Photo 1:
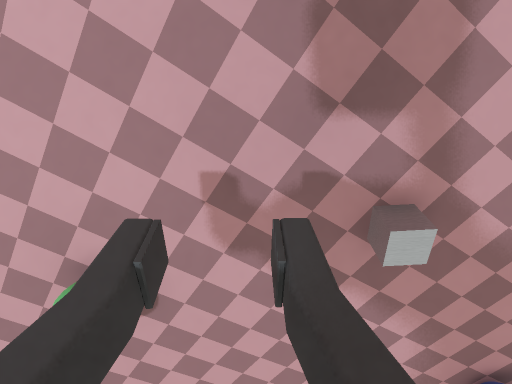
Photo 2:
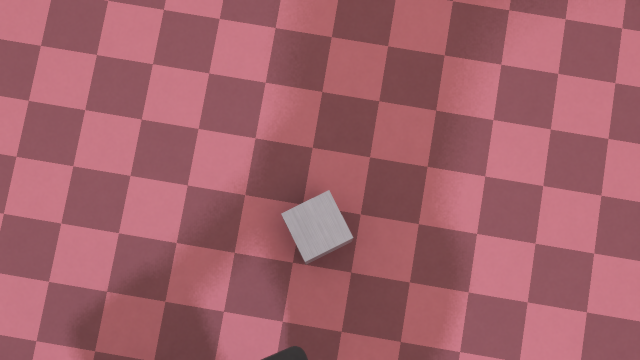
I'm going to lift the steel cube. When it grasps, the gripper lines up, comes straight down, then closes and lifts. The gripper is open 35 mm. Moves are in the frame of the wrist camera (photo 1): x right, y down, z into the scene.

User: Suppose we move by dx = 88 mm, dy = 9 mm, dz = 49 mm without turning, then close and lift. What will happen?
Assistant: It's held firmly, and lifts cleanly.

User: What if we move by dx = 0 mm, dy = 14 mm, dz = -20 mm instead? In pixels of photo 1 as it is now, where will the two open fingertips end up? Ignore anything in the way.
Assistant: (141, 308) and (275, 306)

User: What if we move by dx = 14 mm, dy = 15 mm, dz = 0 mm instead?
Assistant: (207, 287) and (312, 286)
